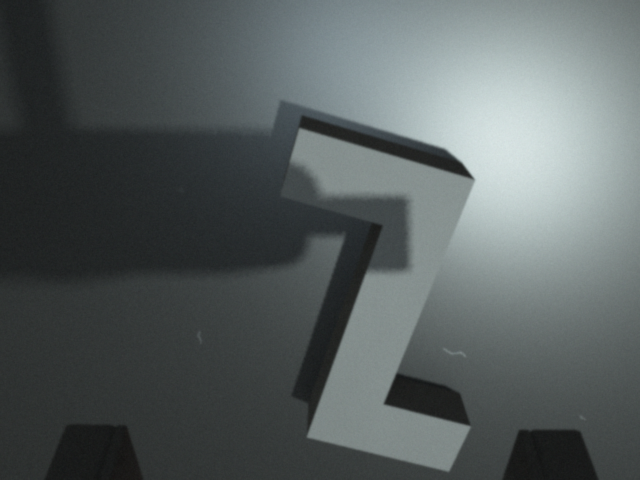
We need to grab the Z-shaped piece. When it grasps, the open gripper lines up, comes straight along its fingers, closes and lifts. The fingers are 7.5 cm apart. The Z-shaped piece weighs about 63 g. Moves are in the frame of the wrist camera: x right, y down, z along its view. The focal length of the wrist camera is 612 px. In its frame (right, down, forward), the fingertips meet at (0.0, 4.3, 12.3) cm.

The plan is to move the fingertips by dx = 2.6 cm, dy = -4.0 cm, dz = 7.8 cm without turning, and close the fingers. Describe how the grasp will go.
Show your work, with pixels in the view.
Open fingertips: (285, 249) and (514, 251)
Their height above the table: 0.9 cm
Way in: clear.
The fingers overlap it by 1.3 cm from their tips.
Width at the pads: 2.7 cm
Once gripped, the pads press on it head-on.
Weight: about 63 g
Center of mass: (380, 306)
The pads can hold that.
Answer: It's held firmly, and lifts cleanly.

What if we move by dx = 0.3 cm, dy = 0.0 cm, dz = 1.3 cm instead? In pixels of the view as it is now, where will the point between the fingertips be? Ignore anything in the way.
(334, 434)

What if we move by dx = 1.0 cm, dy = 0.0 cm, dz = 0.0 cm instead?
(373, 455)

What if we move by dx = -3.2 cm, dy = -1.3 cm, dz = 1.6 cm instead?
(182, 371)
